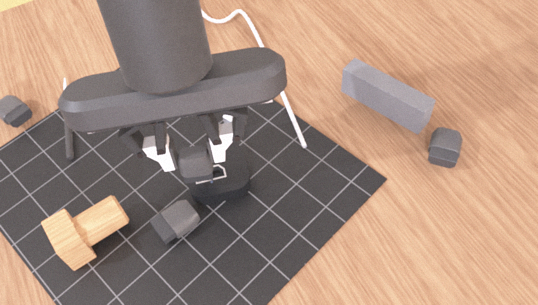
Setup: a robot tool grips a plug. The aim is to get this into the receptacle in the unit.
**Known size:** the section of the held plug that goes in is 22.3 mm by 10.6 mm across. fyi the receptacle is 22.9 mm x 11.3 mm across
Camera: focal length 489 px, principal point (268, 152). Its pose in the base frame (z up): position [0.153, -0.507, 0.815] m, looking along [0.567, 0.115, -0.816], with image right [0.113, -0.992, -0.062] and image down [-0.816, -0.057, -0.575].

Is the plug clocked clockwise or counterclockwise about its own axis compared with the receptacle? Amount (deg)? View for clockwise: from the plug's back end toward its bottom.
clockwise, 6°
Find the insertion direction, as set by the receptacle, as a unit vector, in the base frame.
[0.00, 0.00, -1.00]
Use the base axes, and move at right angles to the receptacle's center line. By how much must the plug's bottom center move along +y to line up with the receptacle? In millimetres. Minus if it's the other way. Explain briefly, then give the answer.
Move right ≈ 9.1 mm, along [0.43, -0.90, 0.00]
Move to the far side ≈ 6.1 mm, along [0.90, 0.43, 0.00]
y: 9.1 × -0.9 + 6.1 × 0.43 = -5.6 mm
=> -5.6
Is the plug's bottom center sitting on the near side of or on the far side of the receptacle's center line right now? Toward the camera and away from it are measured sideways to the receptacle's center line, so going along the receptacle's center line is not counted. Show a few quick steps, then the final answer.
Bottom at (198, 176), receptacle at (209, 173)
Gap along the axis ≈ 10.1 mm
Pushed straight in, it lands at (201, 182)
Its miss has a component of 6.2 px to the near side
Scale that way ≈ 1.01 px/mm
Offset = 6.2 / 1.01 = 6.1 mm
=> near side
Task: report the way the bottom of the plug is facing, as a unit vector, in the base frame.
[-0.01, 0.04, -1.00]
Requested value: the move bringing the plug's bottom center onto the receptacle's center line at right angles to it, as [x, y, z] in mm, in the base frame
[9.4, -5.6, 0.0]
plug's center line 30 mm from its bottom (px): (193, 154)
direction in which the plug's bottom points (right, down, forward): [0.02, 0.58, 0.81]
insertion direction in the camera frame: [0.06, 0.57, 0.82]
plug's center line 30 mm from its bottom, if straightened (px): (191, 154)
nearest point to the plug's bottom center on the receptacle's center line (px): (207, 166)
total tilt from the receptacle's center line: 2°
